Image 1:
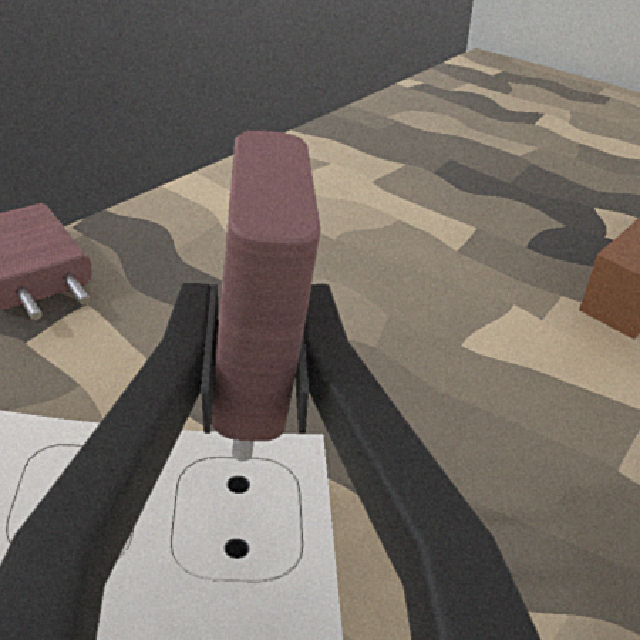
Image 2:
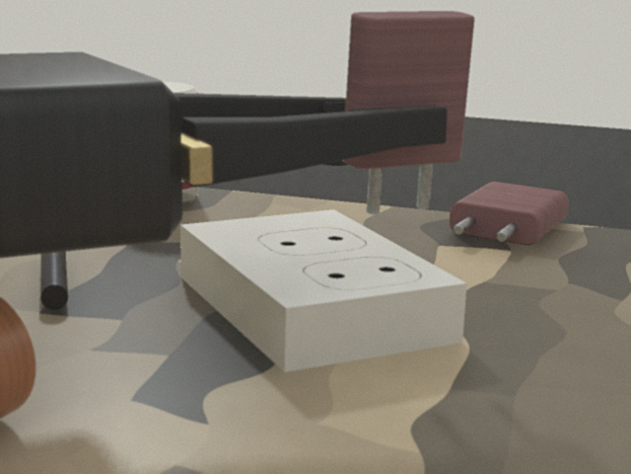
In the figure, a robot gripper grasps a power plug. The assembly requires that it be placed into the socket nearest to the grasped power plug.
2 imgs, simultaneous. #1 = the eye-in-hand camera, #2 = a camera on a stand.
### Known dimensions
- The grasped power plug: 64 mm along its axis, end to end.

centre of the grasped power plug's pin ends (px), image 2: (398,210)
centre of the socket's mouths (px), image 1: (237,515)
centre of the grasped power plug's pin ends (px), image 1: (242,423)
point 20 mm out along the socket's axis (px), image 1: (239,465)
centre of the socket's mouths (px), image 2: (362,272)
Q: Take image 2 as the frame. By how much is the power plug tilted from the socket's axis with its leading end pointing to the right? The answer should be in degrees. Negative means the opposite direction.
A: -1
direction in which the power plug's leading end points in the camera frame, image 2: [-0.05, 0.94, 0.33]
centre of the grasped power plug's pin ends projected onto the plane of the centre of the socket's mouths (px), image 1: (240,475)
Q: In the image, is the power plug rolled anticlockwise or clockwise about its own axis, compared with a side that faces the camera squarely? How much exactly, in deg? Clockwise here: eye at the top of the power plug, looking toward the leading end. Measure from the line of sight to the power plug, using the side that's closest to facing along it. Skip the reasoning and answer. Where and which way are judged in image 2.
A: anticlockwise, 31 deg
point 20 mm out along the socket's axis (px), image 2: (364,214)
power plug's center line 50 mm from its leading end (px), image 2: (410,59)
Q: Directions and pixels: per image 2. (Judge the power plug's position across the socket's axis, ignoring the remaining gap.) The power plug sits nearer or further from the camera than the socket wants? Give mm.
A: Further, 5.7 mm.
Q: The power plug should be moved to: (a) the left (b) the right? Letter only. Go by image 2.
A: a
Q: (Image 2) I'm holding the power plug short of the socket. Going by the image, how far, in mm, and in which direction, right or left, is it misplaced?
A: 10.9 mm, right
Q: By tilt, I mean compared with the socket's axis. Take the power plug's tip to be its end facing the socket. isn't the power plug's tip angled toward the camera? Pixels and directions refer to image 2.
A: no
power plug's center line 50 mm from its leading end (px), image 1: (265,244)
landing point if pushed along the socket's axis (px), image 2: (394,268)
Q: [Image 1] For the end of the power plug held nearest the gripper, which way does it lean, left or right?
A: right
